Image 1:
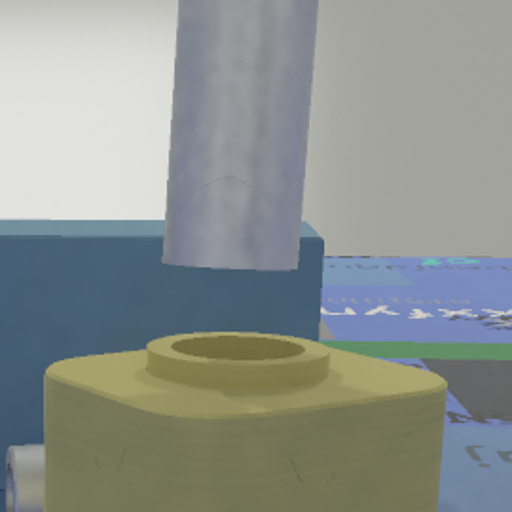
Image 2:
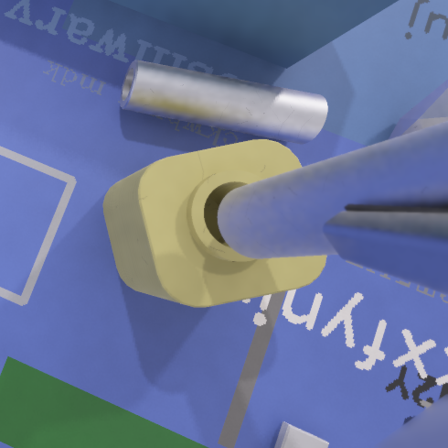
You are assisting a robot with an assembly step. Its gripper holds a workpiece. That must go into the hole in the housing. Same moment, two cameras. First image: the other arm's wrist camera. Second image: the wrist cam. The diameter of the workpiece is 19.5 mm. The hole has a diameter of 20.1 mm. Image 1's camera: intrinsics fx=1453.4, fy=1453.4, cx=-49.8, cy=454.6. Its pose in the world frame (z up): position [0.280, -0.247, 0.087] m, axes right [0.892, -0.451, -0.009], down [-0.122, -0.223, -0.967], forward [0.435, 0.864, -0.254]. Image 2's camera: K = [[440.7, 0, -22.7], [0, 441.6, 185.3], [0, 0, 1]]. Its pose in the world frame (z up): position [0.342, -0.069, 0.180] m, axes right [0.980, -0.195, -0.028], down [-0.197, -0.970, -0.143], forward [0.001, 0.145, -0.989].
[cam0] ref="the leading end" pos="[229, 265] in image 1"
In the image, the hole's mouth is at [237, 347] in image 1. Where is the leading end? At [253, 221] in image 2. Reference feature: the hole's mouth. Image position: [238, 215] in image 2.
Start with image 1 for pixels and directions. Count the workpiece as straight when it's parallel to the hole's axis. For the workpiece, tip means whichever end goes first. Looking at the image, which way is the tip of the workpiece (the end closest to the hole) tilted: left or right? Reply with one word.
left
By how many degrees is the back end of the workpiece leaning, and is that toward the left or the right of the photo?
1.7°, toward the right.
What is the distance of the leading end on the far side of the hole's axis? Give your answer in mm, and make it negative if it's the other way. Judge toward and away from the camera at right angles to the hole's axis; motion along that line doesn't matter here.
-3.9
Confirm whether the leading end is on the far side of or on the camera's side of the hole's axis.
camera's side
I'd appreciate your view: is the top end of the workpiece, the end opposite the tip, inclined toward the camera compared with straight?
No
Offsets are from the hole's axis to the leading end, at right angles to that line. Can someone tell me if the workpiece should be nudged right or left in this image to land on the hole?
It should be nudged right.
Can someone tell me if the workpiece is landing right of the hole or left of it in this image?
It's landing left of it.
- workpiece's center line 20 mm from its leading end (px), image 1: [239, 125]
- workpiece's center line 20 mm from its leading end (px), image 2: [311, 210]
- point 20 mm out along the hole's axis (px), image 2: [282, 209]
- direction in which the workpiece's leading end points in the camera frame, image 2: [-0.03, 0.20, 0.98]
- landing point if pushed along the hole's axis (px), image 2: [227, 224]
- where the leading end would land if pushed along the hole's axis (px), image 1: [225, 351]
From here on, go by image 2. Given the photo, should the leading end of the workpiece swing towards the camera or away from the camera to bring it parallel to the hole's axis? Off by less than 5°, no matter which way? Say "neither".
neither
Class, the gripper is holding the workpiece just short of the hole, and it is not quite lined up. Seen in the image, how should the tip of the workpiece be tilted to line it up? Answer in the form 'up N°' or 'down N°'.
up 2.8°
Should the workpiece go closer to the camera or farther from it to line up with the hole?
Farther
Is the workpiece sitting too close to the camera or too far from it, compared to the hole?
Too close
